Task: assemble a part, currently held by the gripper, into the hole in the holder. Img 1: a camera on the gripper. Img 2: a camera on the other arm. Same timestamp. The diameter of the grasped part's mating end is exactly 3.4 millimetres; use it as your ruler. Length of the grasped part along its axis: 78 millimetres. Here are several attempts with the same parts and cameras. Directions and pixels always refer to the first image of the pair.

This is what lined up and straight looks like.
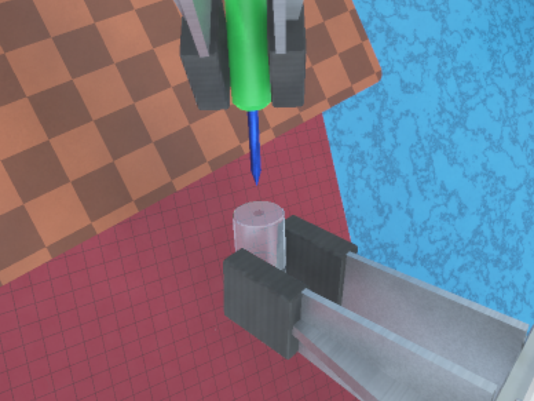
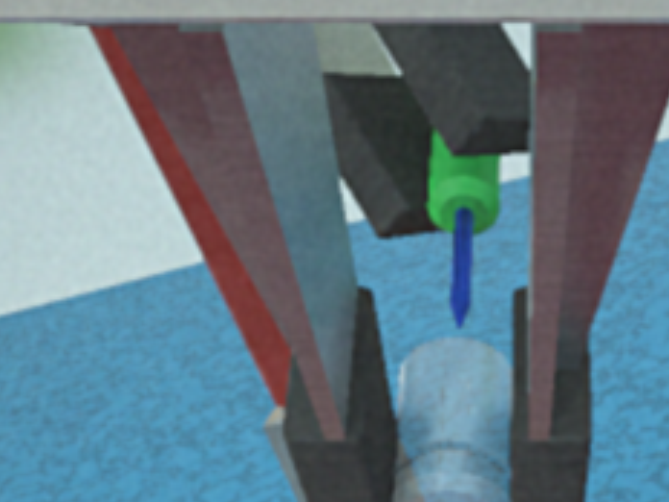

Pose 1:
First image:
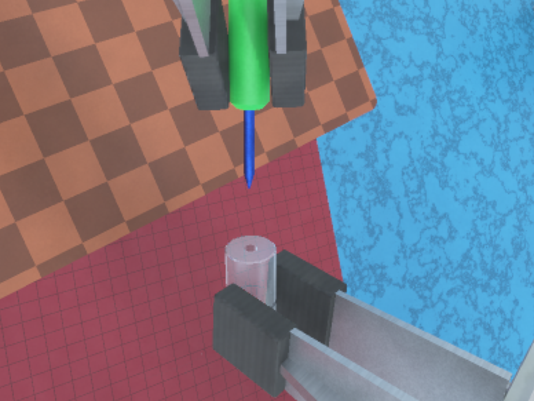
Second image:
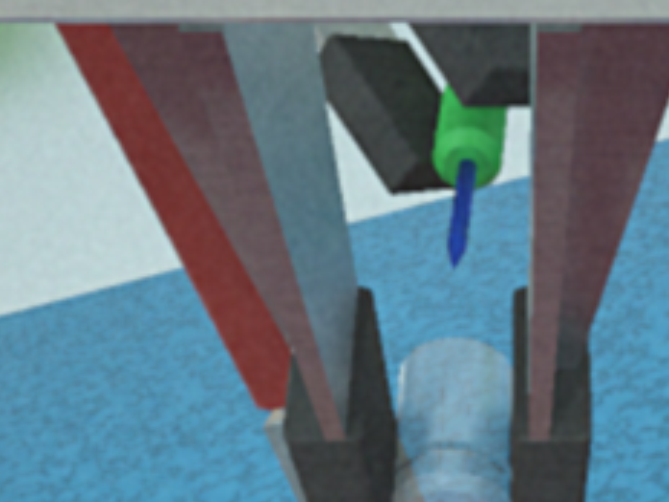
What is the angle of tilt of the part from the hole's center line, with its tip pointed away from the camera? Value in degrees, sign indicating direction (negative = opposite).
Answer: -3

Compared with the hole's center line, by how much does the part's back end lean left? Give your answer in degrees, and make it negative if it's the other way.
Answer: -1

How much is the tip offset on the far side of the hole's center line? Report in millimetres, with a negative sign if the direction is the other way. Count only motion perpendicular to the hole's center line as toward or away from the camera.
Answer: -1.6
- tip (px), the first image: [249, 188]
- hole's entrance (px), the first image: [250, 248]

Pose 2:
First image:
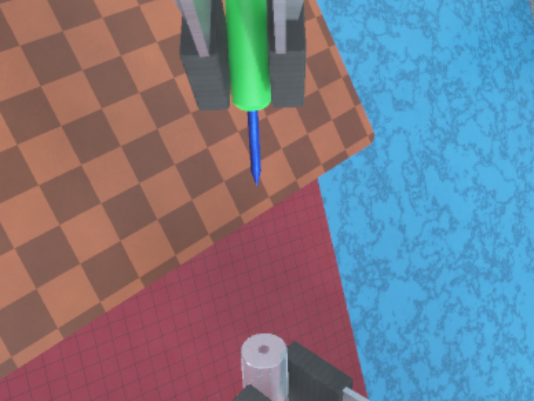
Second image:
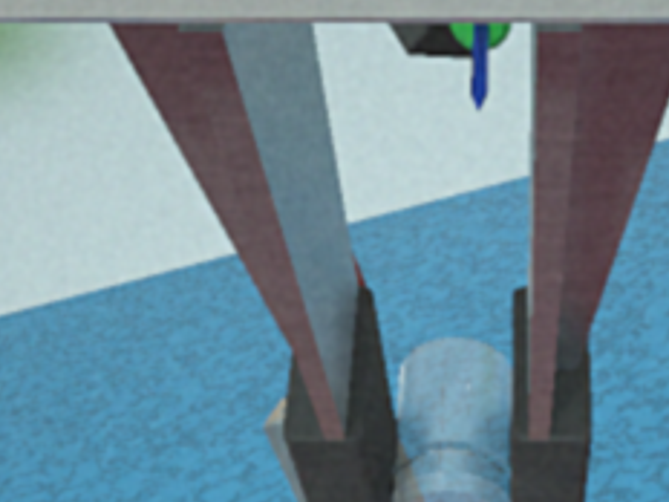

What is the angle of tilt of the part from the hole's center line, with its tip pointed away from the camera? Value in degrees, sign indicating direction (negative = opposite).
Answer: 0

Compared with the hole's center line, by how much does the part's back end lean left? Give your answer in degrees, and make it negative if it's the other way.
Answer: 0

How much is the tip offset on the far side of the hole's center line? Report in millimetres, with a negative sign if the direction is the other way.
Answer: 1.6
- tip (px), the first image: [256, 184]
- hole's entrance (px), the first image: [263, 349]

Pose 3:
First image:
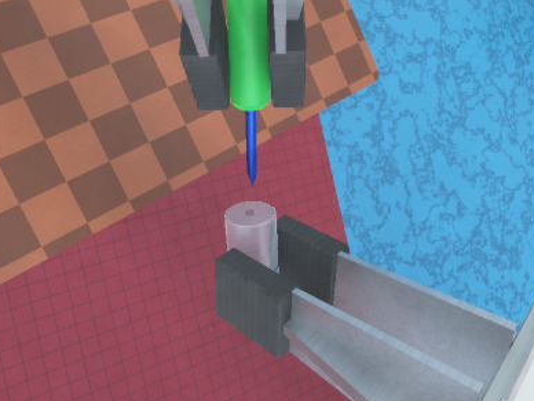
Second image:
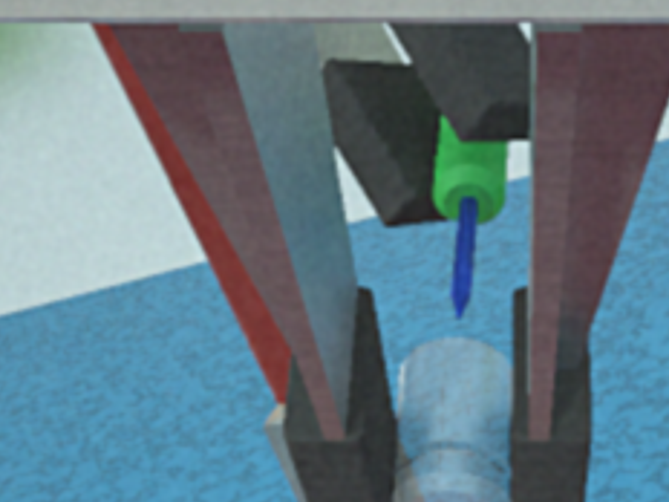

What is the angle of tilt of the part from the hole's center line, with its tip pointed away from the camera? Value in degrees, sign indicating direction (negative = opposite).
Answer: -1

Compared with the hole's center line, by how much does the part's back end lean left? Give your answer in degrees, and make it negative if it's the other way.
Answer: -2

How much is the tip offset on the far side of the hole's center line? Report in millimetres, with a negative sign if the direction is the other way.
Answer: -1.3
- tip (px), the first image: [252, 185]
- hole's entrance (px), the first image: [250, 212]

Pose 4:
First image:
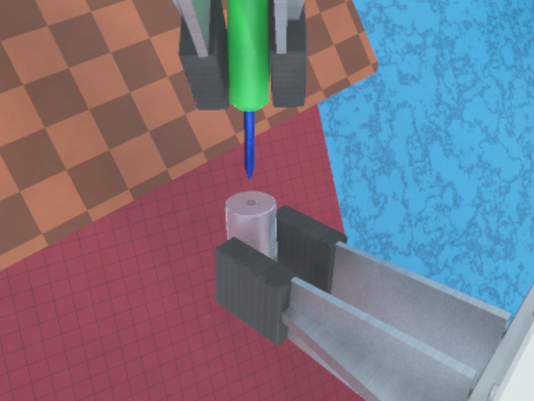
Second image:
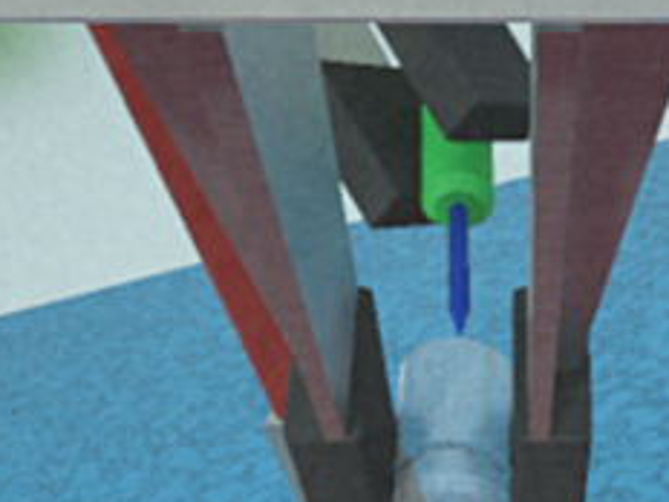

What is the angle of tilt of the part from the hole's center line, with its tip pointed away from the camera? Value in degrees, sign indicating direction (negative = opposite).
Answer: 5

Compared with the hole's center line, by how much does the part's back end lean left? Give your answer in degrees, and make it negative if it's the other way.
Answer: -2

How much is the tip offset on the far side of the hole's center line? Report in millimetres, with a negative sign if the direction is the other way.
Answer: 0.0
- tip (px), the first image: [249, 179]
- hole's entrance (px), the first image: [250, 202]
